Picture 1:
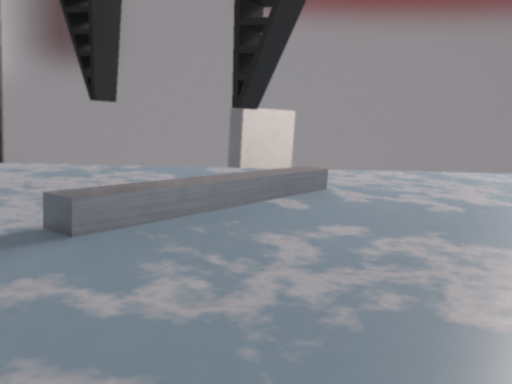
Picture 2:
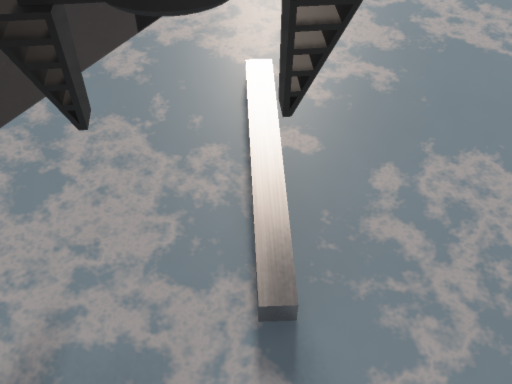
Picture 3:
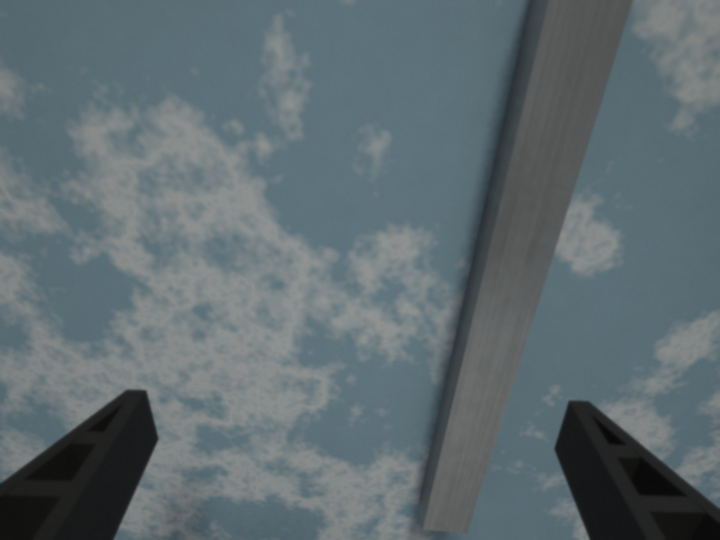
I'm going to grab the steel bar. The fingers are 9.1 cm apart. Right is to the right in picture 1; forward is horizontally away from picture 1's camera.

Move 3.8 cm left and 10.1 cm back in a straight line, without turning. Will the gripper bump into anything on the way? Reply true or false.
false
